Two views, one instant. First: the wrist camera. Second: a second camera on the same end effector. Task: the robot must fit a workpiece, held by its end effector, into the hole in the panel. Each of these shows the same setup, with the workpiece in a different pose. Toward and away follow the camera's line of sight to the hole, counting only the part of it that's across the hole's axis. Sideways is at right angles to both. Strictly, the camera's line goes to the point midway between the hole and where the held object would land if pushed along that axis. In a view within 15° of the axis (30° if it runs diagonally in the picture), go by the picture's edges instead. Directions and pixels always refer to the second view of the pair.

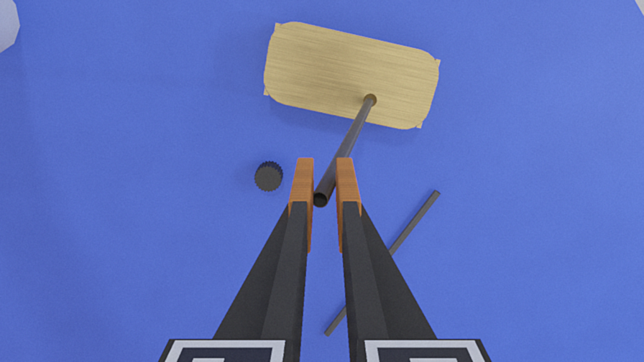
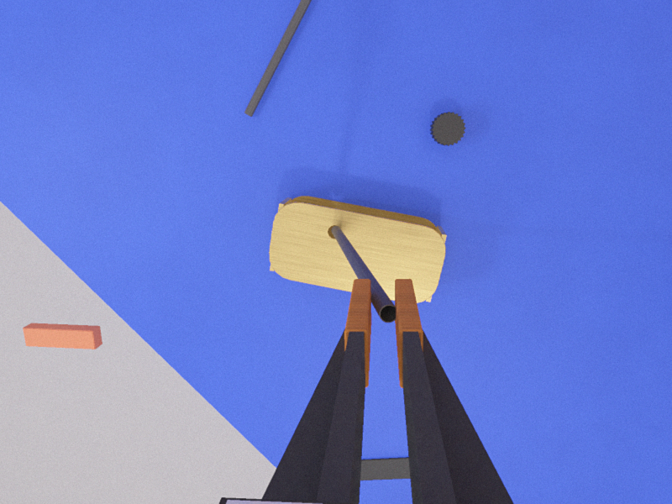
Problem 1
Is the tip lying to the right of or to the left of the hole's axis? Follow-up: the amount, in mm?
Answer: 1 mm right
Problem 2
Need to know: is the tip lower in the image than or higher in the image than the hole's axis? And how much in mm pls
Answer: 1 mm higher
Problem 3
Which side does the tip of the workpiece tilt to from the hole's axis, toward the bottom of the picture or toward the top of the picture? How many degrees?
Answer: 3.0 degrees down
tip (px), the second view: (336, 230)

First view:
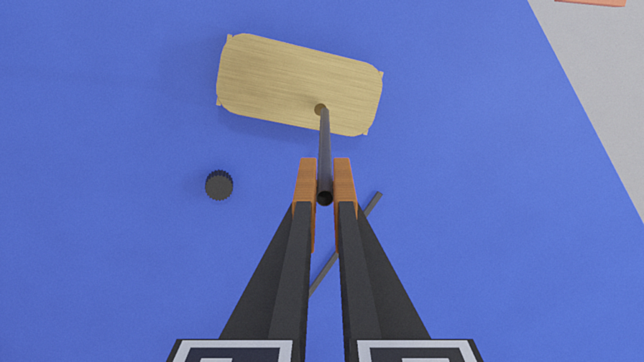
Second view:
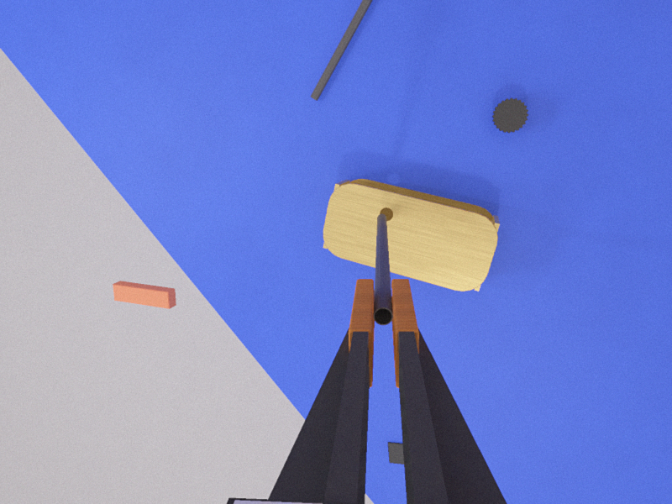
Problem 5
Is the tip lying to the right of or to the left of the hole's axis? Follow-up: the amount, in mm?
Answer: 1 mm left
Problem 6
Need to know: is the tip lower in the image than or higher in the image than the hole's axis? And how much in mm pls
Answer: 1 mm lower
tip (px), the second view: (381, 218)

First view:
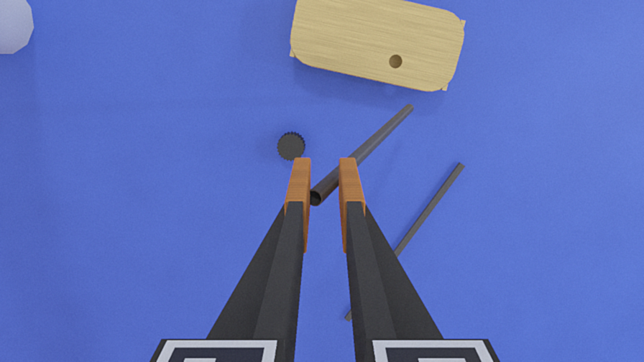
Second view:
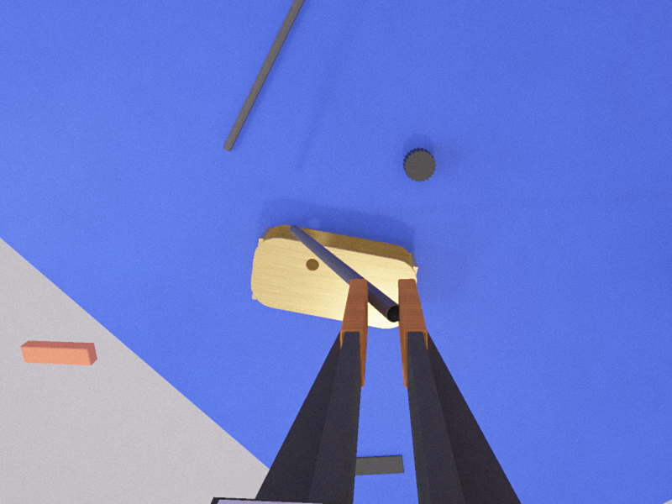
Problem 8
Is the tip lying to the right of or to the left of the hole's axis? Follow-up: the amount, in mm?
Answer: 20 mm left
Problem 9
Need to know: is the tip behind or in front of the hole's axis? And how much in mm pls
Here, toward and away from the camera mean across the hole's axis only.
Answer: 24 mm in front
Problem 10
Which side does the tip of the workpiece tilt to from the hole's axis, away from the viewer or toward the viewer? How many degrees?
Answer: 15.2 degrees away
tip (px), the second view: (294, 229)

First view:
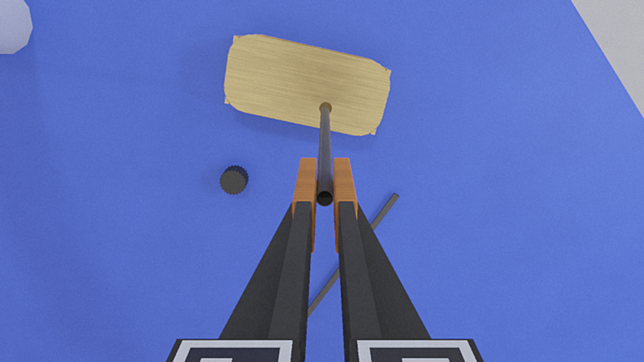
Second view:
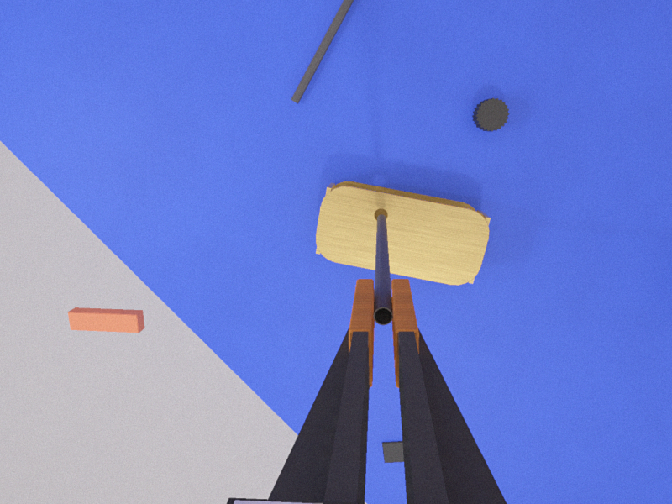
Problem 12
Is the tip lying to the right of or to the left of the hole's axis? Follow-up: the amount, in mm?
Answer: 0 mm
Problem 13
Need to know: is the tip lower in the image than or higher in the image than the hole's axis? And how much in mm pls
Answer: 0 mm
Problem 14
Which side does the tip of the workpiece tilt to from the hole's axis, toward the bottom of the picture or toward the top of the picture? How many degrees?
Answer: 0.1 degrees down
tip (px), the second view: (381, 219)

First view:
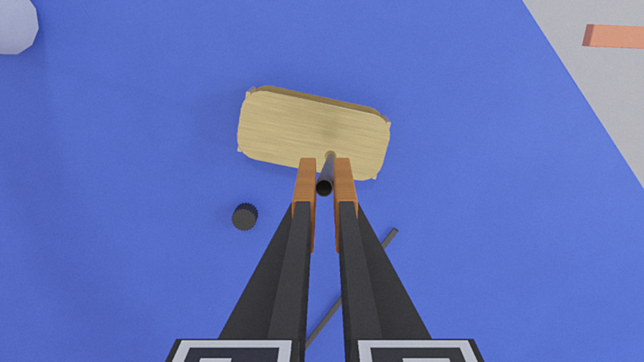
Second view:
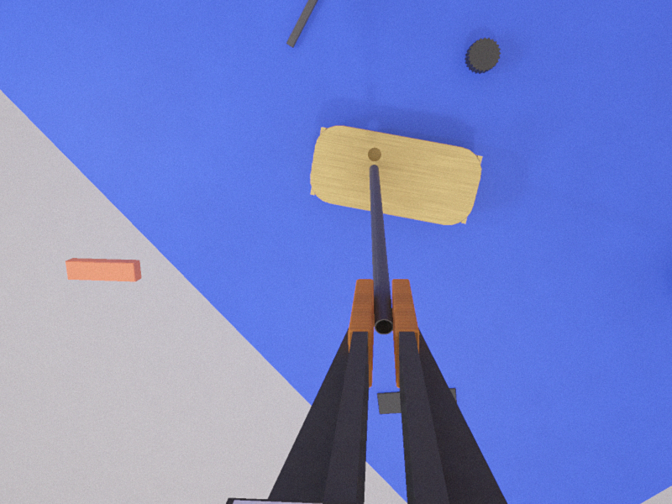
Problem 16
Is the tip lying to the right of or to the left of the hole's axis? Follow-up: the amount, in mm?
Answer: 0 mm
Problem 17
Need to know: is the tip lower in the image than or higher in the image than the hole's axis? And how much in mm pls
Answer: 8 mm lower
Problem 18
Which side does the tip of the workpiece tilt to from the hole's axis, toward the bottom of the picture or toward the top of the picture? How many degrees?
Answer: 13.2 degrees up
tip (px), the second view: (373, 169)
